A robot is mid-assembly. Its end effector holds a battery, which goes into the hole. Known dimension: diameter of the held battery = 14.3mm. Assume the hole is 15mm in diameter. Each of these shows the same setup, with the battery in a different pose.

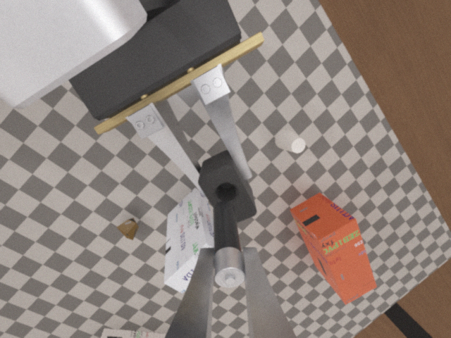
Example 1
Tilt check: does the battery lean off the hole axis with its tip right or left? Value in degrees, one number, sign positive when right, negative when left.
-4

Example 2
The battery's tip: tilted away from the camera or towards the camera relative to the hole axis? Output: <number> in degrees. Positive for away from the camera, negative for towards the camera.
-5

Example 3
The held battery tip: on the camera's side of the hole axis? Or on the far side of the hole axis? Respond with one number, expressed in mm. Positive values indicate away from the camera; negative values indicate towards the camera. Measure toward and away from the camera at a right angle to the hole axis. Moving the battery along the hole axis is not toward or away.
5.2
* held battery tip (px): (223, 209)
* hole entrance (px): (226, 193)
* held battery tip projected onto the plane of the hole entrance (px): (223, 199)
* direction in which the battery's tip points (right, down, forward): [-0.05, -0.48, 0.88]

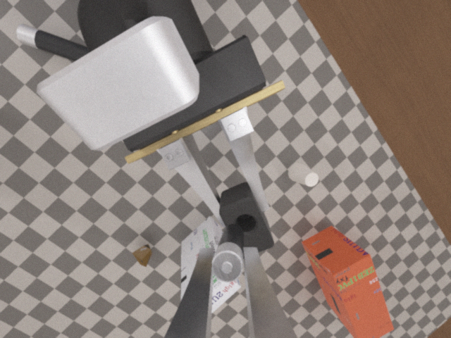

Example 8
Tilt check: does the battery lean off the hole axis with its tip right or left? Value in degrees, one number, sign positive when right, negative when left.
3

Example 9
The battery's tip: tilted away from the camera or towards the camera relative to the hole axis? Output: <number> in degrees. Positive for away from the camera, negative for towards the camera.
18
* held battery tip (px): (233, 234)
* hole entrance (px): (245, 224)
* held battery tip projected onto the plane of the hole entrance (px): (233, 224)
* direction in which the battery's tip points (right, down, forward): [0.11, 0.00, 0.99]
